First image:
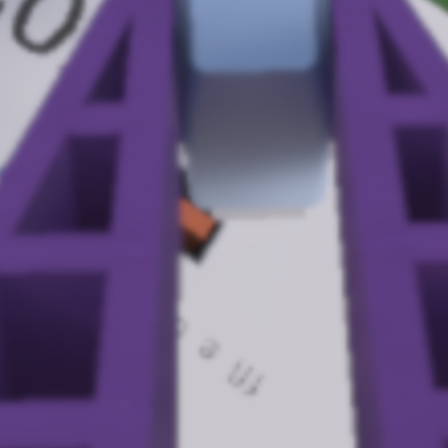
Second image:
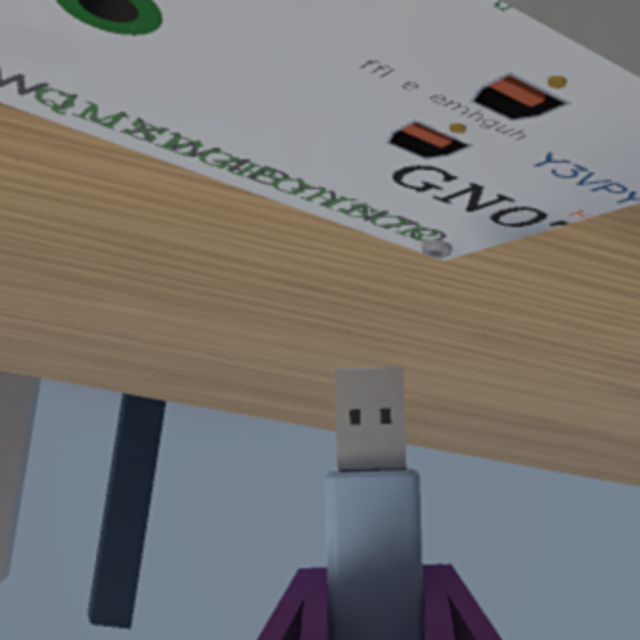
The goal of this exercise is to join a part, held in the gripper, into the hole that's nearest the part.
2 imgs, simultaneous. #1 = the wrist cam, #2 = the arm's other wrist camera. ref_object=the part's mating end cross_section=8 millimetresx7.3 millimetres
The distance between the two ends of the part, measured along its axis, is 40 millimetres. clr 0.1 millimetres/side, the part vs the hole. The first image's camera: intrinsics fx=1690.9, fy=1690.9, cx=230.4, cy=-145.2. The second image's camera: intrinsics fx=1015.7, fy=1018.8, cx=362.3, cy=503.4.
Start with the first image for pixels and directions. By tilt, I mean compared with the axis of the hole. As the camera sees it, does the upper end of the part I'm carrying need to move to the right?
Yes

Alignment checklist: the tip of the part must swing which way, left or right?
left

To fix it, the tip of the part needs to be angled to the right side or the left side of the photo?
It needs to be angled to the left side.

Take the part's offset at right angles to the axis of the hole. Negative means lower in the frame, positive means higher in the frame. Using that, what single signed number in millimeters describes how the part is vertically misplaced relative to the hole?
-2.0 mm

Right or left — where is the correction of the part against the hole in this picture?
Left

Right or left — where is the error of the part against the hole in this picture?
Right

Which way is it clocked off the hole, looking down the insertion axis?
Counterclockwise

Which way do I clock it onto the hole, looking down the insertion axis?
Clockwise

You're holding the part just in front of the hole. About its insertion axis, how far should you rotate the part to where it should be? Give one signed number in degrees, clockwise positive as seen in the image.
+33°

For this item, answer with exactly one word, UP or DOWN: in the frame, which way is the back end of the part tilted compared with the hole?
UP

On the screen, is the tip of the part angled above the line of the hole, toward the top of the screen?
No
